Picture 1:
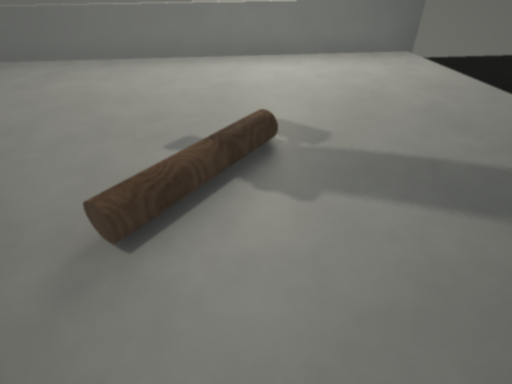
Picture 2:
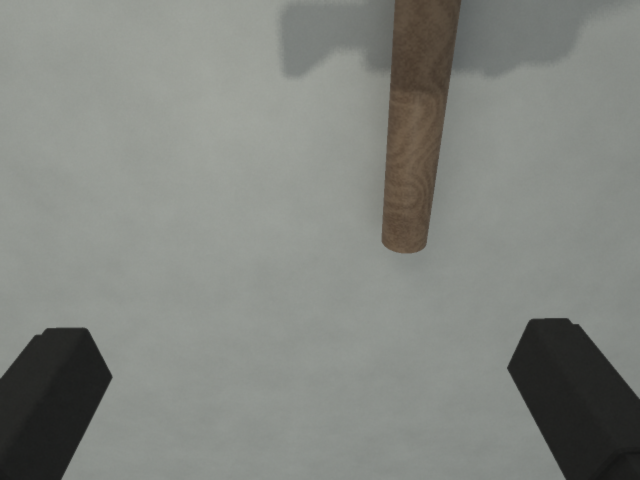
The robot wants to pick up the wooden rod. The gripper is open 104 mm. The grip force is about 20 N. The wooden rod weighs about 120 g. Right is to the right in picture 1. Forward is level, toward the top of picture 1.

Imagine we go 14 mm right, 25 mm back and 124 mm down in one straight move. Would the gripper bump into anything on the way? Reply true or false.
false
